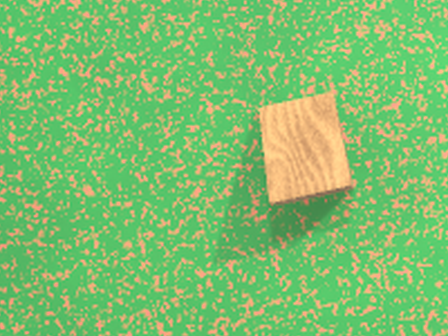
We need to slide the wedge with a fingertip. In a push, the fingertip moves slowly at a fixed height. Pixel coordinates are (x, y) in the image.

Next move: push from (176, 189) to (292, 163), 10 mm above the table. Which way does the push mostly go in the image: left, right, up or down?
right

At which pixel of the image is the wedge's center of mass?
(307, 159)

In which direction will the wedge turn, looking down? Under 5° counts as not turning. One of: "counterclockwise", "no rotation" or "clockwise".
no rotation
